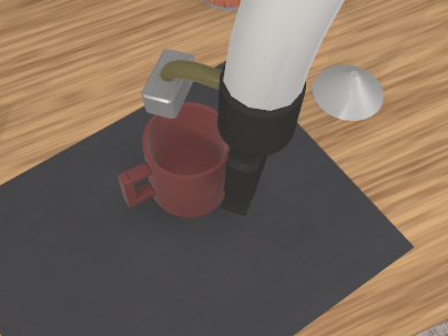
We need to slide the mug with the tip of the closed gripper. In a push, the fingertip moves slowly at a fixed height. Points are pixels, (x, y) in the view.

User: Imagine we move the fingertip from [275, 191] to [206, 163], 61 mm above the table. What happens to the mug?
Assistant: It slides along with almost no turn.
